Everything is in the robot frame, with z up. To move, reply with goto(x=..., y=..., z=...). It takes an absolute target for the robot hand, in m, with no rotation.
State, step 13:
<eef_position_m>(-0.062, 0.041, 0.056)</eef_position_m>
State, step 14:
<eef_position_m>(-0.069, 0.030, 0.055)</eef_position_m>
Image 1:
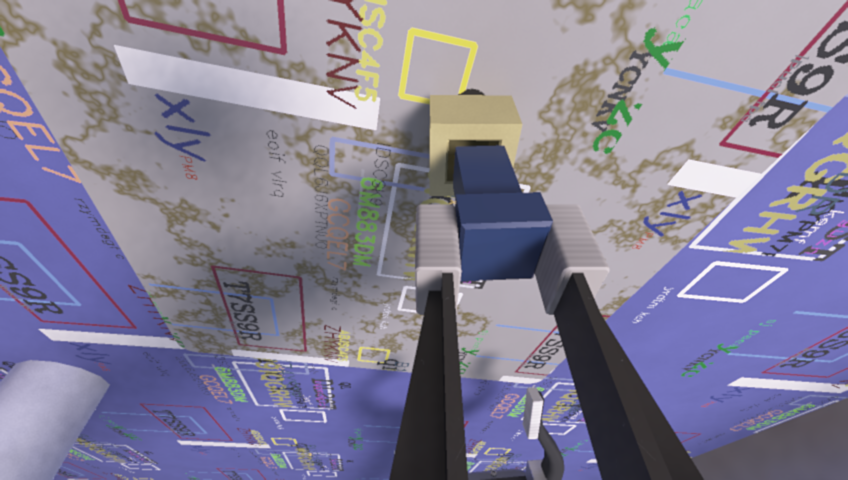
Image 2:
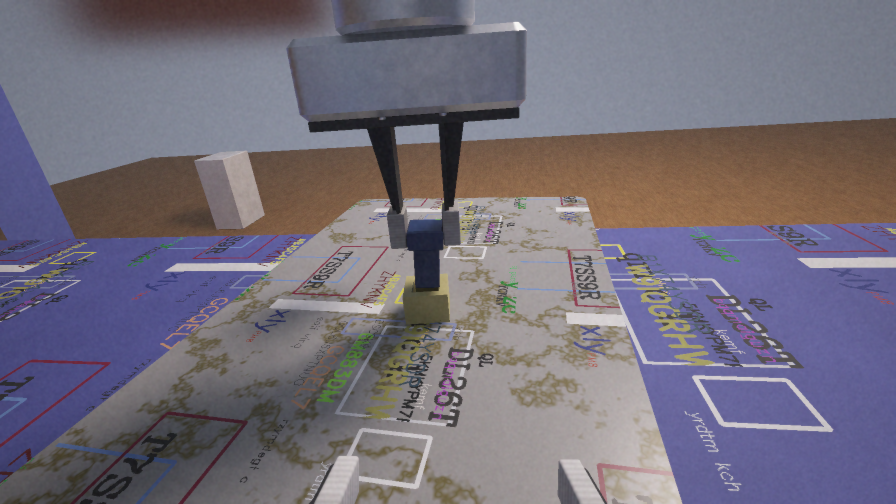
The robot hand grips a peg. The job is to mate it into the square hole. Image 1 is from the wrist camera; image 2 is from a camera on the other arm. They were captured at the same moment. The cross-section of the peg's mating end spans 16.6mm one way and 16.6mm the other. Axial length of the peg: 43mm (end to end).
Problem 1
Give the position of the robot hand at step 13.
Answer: (-0.062, 0.041, 0.056)
